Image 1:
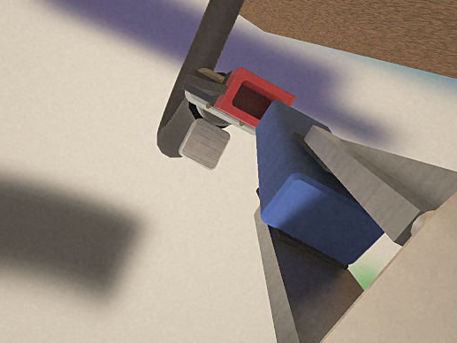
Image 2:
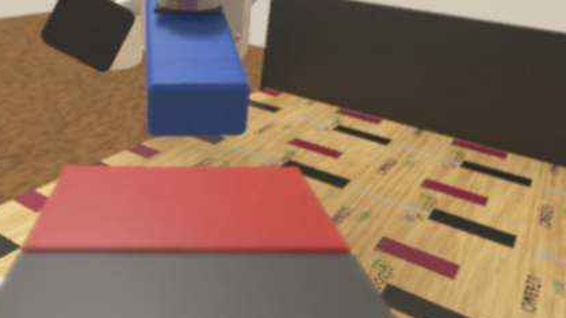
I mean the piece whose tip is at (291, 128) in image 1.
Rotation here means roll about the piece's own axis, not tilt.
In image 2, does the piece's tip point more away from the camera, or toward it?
toward

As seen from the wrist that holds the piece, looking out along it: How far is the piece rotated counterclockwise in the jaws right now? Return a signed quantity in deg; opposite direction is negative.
0.0

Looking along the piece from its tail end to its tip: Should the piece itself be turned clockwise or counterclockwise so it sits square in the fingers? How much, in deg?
0.0°
